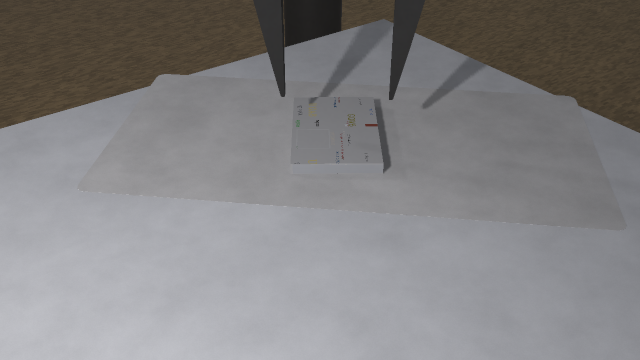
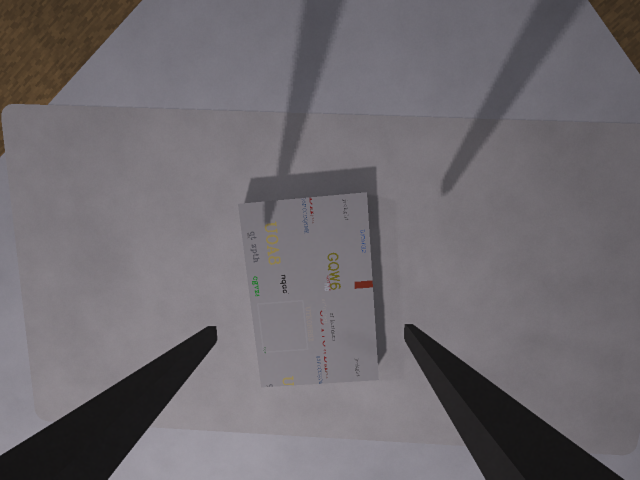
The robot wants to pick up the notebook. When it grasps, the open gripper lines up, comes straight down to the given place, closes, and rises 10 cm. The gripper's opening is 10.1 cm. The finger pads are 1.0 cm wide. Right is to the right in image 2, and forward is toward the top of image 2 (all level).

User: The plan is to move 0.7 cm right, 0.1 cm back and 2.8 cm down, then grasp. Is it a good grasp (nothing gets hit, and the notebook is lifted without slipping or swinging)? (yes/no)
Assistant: no

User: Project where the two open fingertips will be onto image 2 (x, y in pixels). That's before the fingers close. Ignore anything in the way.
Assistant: [247, 313] and [400, 311]

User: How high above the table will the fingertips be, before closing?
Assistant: 2.2 cm
